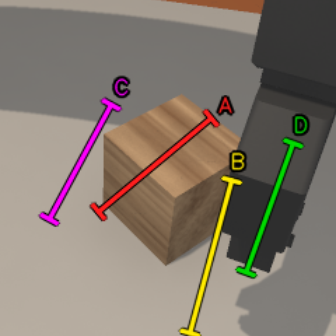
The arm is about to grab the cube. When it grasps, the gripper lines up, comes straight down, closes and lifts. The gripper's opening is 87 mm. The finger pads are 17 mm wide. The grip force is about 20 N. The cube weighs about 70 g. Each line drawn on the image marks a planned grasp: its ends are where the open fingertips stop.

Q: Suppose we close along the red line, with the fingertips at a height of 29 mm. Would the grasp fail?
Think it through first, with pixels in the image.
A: Open fingertips: [98, 211] and [211, 118]
Way in: clear.
The fingers overlap it by 20 mm from their tips.
Width at the pads: 51 mm
Once gripped, the pads press on it about 10° from head-on.
Weight: about 70 g
Center of mass: [173, 177], 10 mm horizontally from the middle of where it's gripped
The pads can hold that.
Answer: No.
